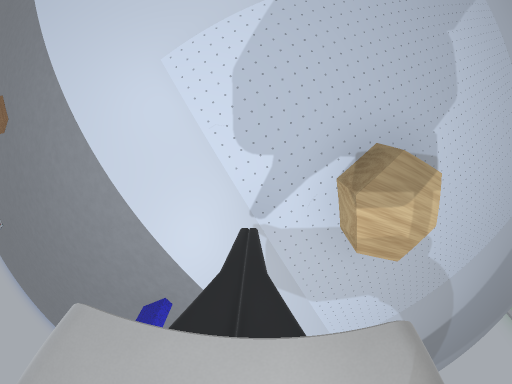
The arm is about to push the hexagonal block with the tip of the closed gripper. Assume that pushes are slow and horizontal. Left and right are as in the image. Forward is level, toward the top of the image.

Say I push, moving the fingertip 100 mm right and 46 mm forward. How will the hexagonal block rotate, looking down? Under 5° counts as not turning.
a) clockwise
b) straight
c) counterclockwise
a
